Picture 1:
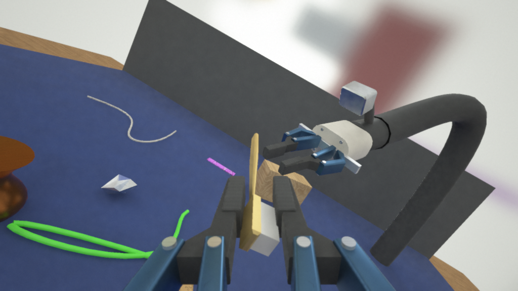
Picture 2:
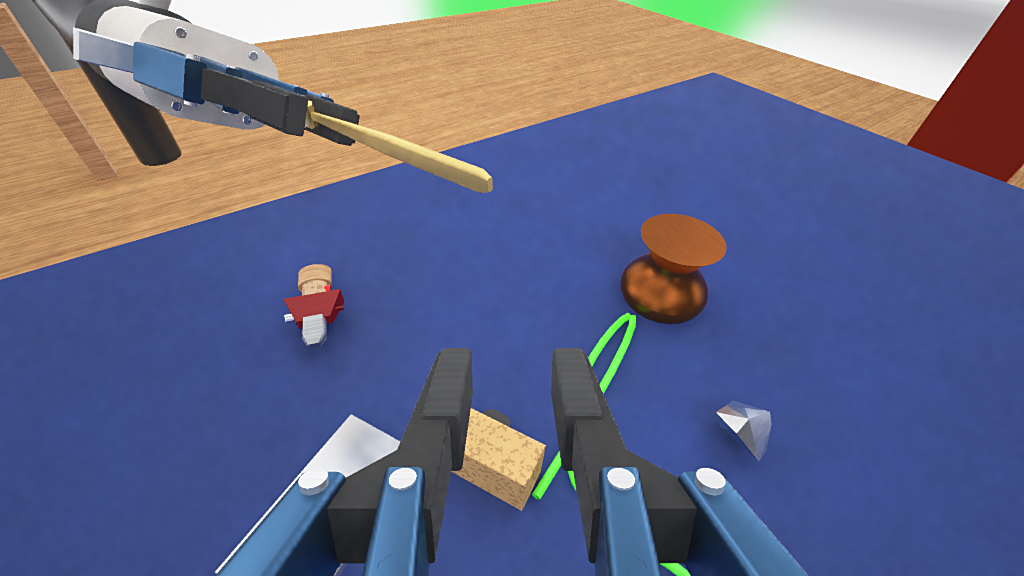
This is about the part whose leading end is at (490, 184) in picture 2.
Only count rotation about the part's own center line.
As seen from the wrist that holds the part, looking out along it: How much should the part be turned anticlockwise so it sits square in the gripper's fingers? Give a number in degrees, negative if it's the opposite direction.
29

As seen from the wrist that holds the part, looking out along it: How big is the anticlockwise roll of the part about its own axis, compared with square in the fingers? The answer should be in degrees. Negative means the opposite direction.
-29

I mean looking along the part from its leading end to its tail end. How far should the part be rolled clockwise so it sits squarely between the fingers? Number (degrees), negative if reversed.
29

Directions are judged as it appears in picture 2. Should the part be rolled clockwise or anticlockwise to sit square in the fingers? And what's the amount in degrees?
29 deg clockwise
